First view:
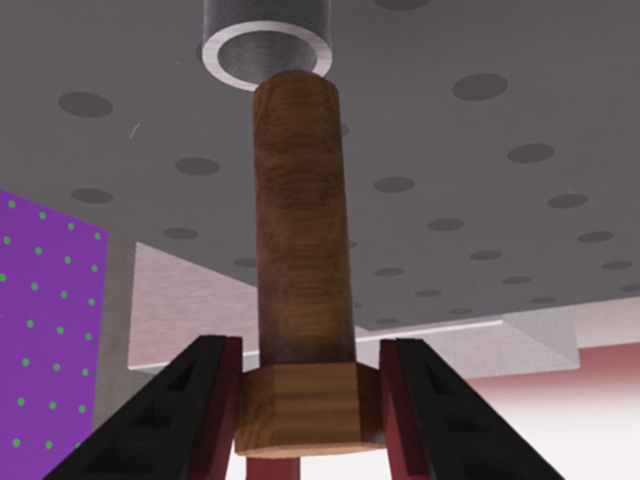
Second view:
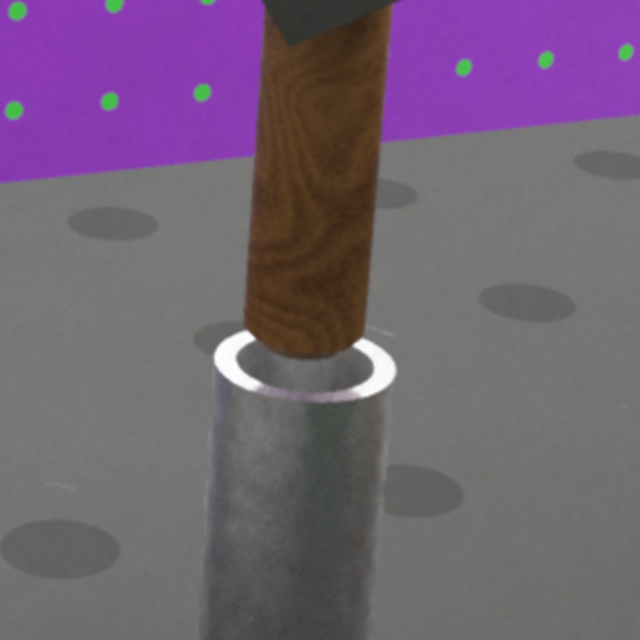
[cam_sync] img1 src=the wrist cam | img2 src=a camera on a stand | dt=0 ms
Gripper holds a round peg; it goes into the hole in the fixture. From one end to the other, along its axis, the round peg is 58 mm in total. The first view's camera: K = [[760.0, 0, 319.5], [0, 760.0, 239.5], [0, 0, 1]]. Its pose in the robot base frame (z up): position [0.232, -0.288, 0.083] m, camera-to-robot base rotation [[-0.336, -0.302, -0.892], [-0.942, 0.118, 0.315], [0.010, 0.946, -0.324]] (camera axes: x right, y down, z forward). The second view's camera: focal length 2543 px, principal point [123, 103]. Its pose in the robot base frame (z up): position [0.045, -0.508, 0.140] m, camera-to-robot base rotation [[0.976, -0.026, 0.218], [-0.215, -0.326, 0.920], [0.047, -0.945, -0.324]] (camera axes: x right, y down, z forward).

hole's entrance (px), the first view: [267, 59]
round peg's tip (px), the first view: [295, 86]
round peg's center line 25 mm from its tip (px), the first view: [301, 228]
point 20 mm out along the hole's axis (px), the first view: [265, 169]
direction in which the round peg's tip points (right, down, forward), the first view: [-0.05, -0.94, 0.32]
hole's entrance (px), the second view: [305, 362]
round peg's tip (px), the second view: [302, 340]
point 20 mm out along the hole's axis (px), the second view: [317, 206]
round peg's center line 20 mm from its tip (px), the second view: [314, 183]
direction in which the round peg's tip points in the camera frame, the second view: [-0.04, 0.93, 0.36]
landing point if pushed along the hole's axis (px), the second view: [299, 378]
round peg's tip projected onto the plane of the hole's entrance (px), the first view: [295, 60]

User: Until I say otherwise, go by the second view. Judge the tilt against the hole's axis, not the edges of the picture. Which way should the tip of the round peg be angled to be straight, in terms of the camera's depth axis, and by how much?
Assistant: Toward the camera, 2°

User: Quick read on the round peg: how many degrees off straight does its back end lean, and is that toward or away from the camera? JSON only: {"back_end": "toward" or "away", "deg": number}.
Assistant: {"back_end": "toward", "deg": 2}

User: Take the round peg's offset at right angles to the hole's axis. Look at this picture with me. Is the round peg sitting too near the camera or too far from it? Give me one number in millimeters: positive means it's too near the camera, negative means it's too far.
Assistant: +4.6 mm

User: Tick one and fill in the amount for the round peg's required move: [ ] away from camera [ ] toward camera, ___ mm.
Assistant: Away from camera, 4.6 mm
